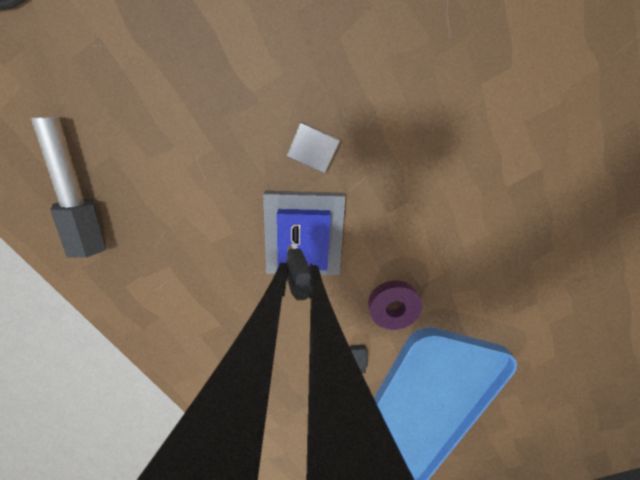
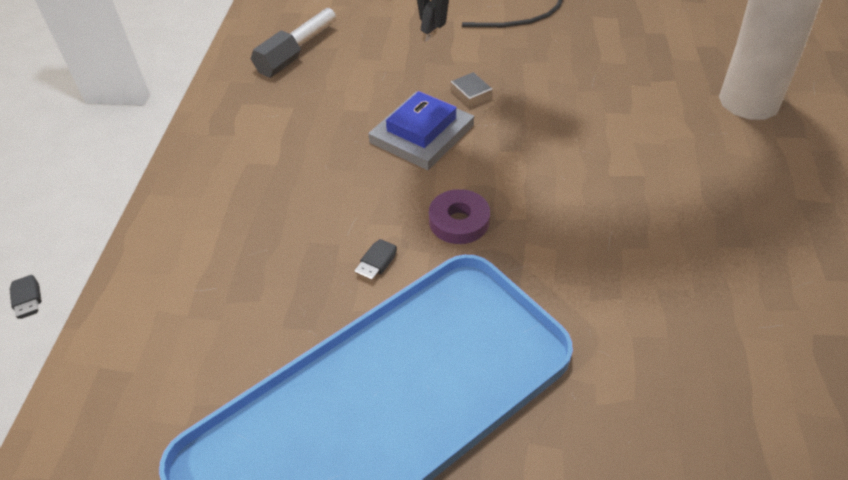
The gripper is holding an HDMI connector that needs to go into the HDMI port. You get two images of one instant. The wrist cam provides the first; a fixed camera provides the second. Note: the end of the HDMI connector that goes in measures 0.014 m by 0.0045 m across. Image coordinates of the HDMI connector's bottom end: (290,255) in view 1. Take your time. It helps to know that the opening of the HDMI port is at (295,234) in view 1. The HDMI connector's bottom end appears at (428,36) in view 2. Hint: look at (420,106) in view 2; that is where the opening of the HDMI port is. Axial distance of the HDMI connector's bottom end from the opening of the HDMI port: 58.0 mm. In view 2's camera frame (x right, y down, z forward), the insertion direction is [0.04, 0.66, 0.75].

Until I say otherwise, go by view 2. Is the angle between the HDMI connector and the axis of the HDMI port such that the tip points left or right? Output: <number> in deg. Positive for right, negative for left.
-10

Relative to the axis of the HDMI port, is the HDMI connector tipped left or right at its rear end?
Right

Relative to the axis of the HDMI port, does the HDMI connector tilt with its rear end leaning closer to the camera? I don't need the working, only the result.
Yes

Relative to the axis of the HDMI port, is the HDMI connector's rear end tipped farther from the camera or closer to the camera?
Closer

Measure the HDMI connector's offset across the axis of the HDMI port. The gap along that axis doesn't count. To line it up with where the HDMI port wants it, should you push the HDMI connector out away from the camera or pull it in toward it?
Pull in

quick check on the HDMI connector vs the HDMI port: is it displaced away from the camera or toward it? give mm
away from the camera, 10.4 mm

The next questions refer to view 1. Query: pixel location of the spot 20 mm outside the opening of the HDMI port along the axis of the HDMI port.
(294,246)

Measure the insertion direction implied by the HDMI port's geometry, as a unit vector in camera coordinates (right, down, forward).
[0.01, -0.44, 0.90]

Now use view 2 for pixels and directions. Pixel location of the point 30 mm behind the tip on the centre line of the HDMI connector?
(434,4)

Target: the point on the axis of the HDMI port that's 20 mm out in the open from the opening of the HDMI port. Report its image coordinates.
(419,86)

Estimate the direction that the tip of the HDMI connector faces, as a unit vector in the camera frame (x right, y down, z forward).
[-0.14, 0.54, 0.83]

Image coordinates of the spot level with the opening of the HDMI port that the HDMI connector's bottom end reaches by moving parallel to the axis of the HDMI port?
(430,98)

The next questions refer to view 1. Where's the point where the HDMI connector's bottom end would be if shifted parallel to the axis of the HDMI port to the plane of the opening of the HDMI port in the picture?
(295,217)

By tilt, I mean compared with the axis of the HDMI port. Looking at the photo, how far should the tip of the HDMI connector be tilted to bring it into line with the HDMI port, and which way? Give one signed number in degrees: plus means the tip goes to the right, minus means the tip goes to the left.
13°

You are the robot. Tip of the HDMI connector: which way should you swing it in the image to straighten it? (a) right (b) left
a
